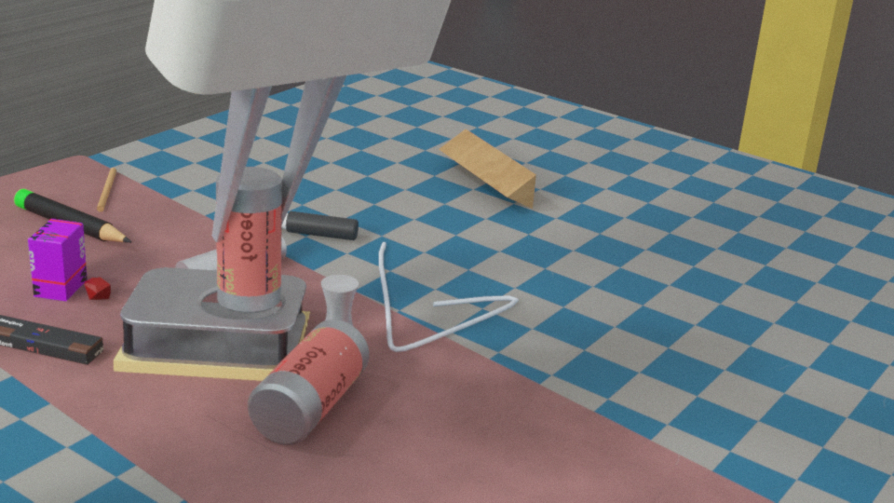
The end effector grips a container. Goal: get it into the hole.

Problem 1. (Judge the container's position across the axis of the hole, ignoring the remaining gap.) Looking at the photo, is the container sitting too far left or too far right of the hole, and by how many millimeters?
Too far right, 4.2 mm
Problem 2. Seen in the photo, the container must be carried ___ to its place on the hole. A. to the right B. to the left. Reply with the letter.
B
